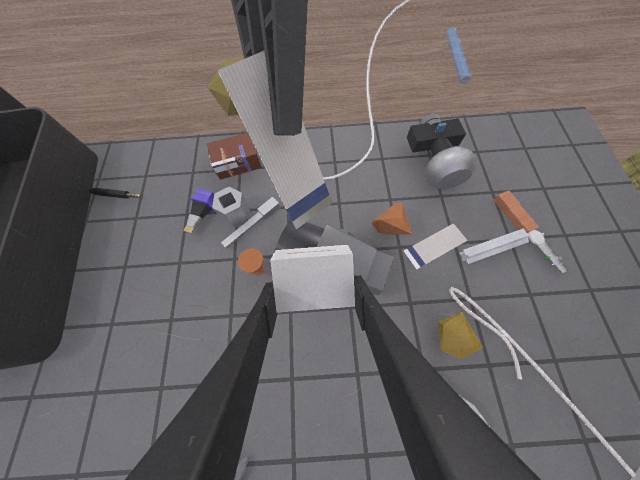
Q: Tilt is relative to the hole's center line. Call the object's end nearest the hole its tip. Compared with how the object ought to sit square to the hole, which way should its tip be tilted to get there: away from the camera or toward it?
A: Toward it
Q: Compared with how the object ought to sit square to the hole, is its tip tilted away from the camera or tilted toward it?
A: Away from the camera
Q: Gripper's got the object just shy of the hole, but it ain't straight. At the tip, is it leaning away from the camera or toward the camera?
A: Away
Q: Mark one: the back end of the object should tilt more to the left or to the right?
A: right
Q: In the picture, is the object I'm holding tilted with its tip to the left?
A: No
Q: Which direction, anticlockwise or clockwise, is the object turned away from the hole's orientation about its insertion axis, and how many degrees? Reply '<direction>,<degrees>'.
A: anticlockwise,31.7
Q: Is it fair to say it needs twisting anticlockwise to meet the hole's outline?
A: No
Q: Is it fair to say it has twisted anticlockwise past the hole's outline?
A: Yes
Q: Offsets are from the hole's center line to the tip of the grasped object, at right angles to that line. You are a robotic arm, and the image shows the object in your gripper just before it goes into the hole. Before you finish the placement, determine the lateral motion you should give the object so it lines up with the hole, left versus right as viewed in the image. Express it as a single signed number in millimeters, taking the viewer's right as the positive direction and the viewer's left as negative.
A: -2 mm
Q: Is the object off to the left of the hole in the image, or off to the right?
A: It's off to the right.
